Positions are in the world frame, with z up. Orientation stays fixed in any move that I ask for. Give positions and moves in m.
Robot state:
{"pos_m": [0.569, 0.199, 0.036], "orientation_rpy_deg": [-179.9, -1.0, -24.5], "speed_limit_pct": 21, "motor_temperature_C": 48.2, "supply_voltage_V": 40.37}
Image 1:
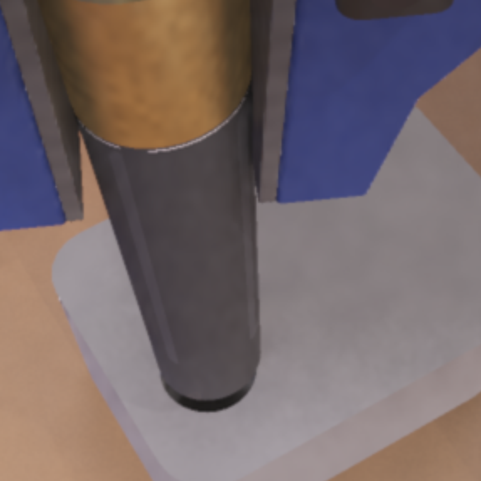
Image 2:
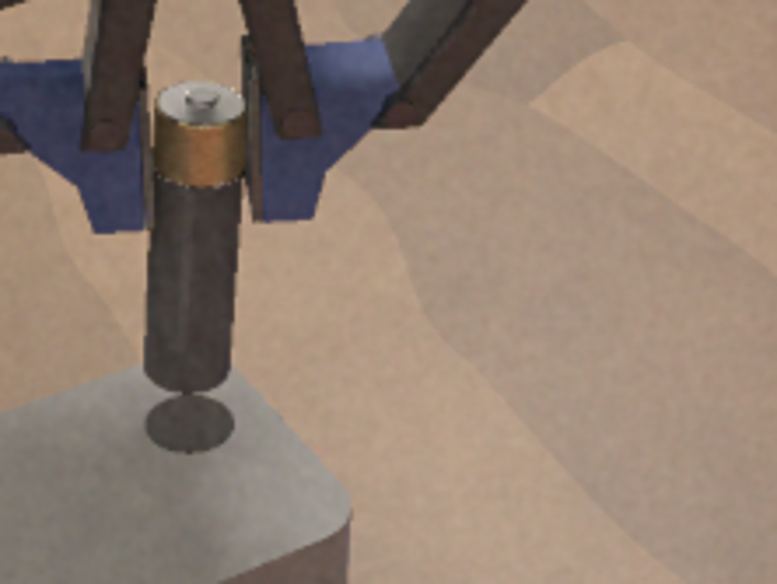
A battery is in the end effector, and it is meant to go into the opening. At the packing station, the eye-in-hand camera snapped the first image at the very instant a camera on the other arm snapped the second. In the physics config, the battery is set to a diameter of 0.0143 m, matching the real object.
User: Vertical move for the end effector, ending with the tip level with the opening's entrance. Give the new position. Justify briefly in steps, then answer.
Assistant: Now at [0.569, 0.199, 0.036]
Move by [0.000, 0.000, -0.009]
x: 0.569 + 0.000 = 0.569
y: 0.199 + 0.000 = 0.199
z: 0.036 - 0.009 = 0.027
Final answer: [0.569, 0.199, 0.027]
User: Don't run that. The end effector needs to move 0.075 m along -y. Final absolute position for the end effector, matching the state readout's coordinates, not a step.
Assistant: [0.569, 0.124, 0.036]
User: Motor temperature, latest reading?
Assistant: 48.2 C
